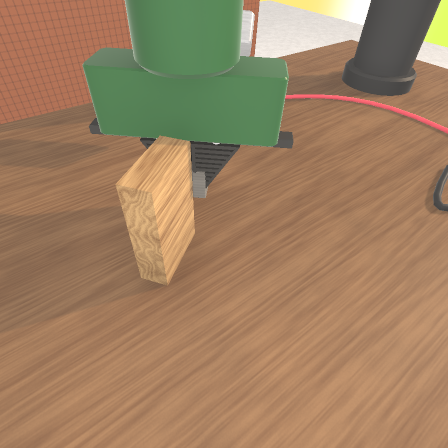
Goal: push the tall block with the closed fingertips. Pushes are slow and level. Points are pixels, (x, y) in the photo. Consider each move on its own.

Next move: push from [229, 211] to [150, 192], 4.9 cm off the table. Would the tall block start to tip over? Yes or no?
Yes

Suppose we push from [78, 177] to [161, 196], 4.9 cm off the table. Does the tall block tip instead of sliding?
Yes.
